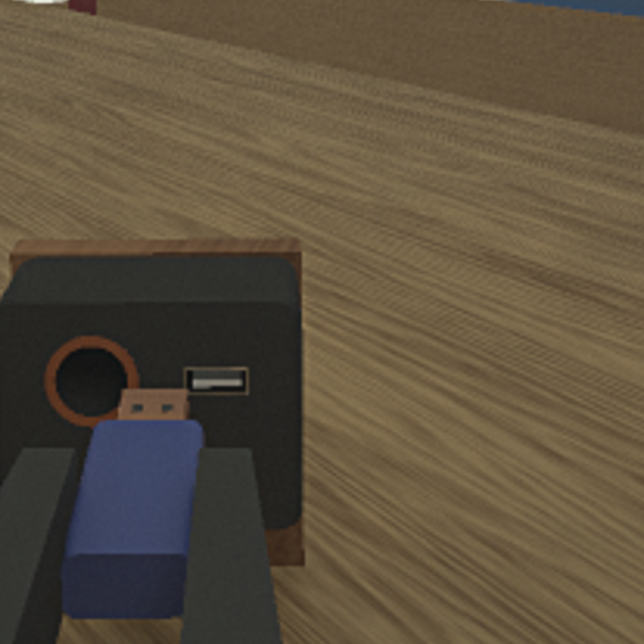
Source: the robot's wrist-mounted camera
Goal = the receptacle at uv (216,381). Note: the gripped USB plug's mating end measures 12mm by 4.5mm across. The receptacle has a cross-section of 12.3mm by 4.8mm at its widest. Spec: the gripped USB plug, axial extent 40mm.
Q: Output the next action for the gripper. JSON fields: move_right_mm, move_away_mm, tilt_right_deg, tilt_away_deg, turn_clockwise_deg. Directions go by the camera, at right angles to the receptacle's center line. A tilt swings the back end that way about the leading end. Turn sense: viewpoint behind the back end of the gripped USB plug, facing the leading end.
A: {"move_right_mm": 10.9, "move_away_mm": 3.4, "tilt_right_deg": -1, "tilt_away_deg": 0, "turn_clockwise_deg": 0}
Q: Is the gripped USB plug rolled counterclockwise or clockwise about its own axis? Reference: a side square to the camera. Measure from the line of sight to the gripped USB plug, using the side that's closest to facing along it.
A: counterclockwise
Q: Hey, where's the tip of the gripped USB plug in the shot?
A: (155, 399)
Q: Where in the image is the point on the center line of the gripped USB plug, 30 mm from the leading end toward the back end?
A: (135, 530)
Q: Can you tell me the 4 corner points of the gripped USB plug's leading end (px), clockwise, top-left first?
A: (122, 388), (188, 387), (189, 411), (123, 412)
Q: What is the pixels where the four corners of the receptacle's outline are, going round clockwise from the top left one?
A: (185, 369), (247, 369), (247, 392), (185, 393)
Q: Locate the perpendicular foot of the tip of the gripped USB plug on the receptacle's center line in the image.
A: (213, 425)
